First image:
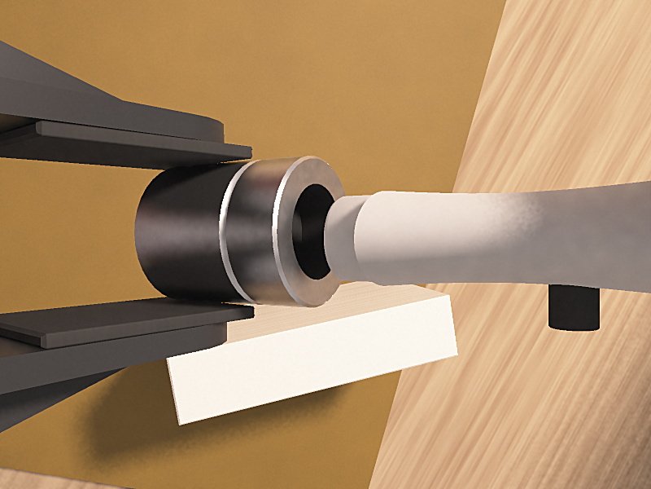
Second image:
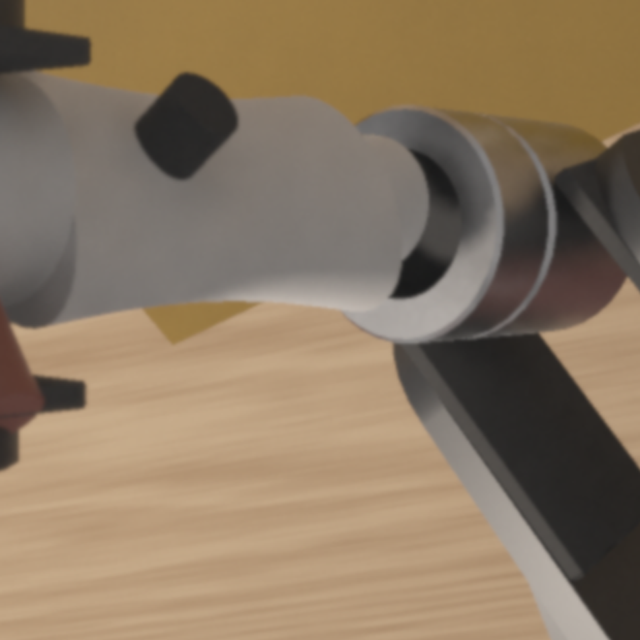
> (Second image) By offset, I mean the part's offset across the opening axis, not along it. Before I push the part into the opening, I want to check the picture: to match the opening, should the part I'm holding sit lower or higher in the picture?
lower
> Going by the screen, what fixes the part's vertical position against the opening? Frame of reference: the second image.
Bring it lower
